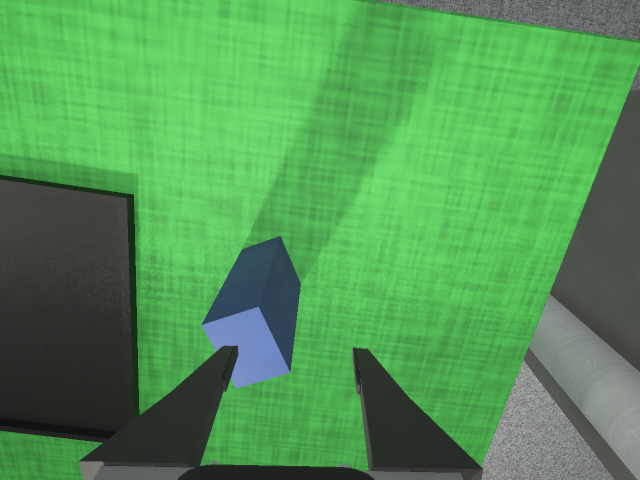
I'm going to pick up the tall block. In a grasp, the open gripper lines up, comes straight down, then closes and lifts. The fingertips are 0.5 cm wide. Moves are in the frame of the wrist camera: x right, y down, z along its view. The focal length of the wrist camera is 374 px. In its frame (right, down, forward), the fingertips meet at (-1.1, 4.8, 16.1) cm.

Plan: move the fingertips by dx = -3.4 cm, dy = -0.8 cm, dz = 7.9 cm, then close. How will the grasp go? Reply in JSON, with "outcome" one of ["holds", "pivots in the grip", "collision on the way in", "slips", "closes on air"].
{"outcome": "holds"}
